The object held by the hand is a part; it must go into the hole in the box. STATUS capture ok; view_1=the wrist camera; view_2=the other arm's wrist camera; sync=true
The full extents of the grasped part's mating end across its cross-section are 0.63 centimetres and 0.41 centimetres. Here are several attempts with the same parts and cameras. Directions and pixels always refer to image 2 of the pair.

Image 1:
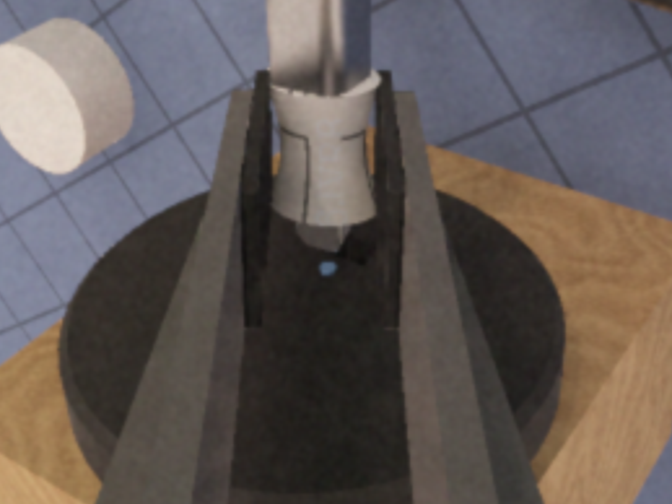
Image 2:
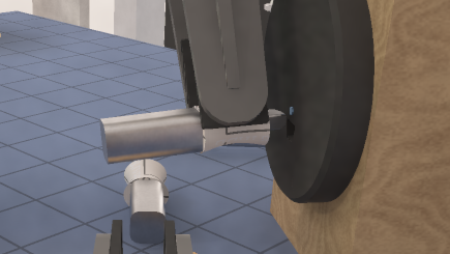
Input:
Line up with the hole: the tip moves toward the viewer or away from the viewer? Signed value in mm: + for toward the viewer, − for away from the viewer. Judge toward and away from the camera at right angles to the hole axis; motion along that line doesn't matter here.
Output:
-2.3
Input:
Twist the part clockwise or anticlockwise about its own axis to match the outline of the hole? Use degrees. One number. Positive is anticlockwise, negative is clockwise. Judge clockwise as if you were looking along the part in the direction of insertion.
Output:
-5
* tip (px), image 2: [283, 118]
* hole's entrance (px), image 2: [290, 130]
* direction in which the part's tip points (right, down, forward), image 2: [0.98, -0.15, 0.15]

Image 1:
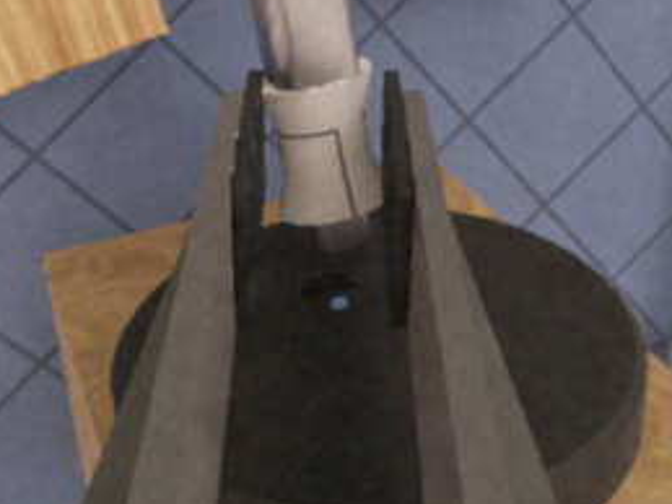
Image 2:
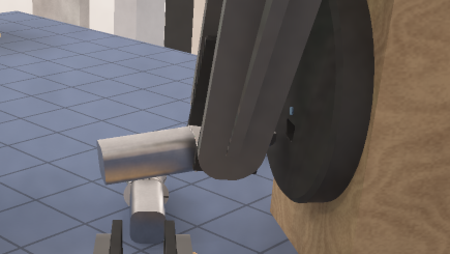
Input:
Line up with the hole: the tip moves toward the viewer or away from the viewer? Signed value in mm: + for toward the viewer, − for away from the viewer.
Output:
+4.3
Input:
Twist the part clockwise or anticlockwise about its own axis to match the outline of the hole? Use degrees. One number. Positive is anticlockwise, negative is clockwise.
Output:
+2
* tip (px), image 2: [273, 135]
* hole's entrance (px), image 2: [290, 130]
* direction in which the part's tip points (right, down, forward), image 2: [0.97, -0.17, 0.16]

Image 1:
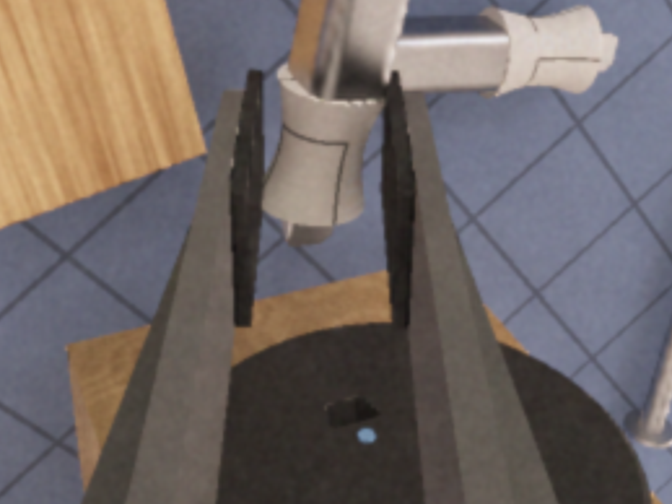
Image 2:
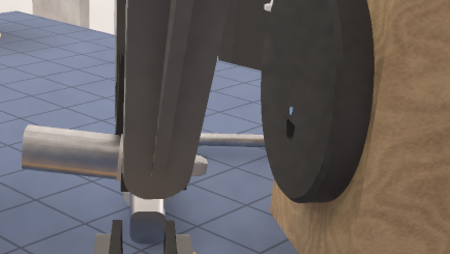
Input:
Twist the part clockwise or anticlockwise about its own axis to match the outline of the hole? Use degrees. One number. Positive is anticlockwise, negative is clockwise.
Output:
-3
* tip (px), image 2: [206, 167]
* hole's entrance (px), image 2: [290, 130]
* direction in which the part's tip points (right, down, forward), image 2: [0.99, 0.11, 0.03]

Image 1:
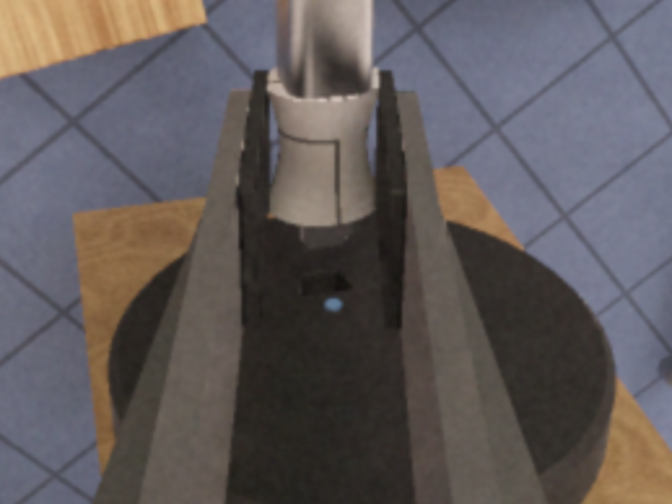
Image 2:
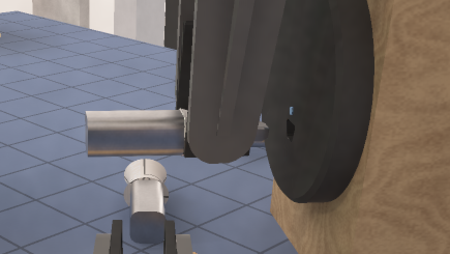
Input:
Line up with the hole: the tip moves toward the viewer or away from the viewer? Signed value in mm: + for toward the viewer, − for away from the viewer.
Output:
-0.1
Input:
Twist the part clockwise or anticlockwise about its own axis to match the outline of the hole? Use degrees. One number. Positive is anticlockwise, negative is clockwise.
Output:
0
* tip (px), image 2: [266, 131]
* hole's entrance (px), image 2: [290, 130]
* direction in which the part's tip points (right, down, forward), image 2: [0.99, -0.04, 0.14]
